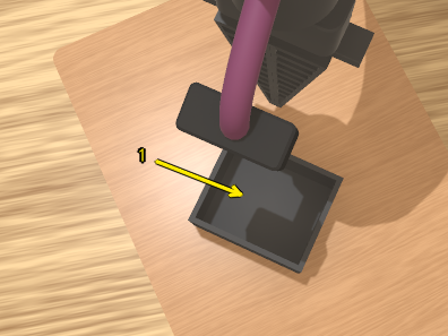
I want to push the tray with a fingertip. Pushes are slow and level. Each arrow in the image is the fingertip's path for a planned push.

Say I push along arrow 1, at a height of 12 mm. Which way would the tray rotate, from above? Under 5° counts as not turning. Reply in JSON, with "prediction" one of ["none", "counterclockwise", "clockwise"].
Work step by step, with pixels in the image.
The push goes from (157, 161) to (240, 194).
In the image, it goes mostly right.
The center of mass is at (266, 203).
The push's line passes through the center of mass.
Pushing right, through the center of mass, slides it with almost no turn.
Answer: {"prediction": "none"}
